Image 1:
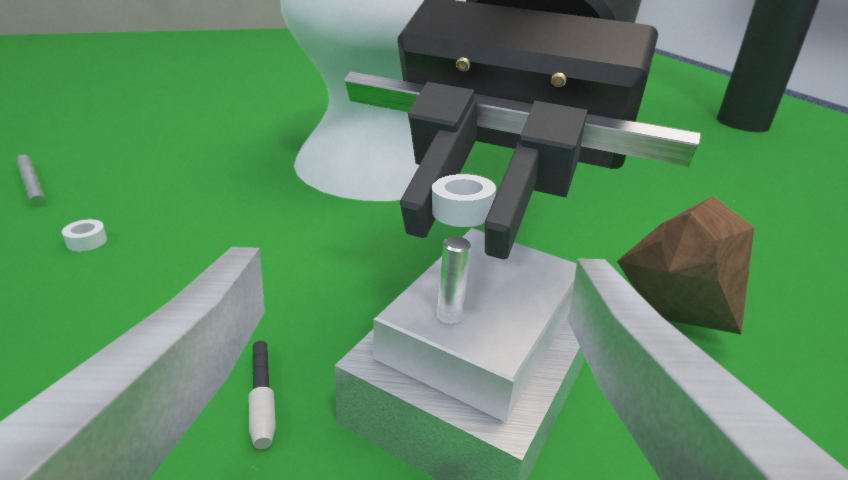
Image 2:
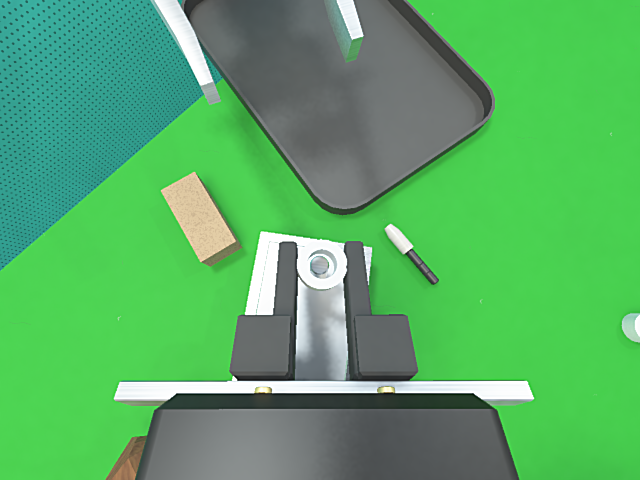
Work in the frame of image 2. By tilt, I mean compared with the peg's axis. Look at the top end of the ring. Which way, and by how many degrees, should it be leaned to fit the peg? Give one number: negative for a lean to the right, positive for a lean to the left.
+5°
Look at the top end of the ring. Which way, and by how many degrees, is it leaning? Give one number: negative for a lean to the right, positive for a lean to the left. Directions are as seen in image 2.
-5°
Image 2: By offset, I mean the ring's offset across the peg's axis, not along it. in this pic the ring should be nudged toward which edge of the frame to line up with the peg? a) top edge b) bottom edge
a
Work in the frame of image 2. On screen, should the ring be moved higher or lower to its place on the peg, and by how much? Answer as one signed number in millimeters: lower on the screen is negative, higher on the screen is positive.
+2.9 mm
